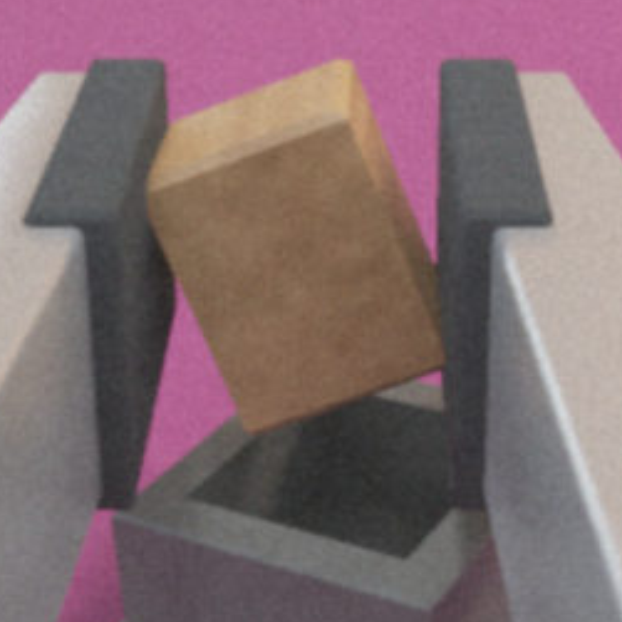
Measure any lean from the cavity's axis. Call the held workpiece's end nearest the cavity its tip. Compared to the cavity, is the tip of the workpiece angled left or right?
Right.

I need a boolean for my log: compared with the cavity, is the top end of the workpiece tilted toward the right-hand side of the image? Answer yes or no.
no

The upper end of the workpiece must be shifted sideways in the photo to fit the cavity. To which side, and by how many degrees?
Right, 17°

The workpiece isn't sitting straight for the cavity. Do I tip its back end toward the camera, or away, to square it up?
Toward

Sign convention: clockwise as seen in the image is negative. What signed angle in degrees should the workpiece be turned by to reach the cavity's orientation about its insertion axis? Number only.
-30

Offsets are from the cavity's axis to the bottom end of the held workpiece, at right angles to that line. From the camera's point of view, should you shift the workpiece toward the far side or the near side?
The near side

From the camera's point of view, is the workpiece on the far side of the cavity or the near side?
The far side
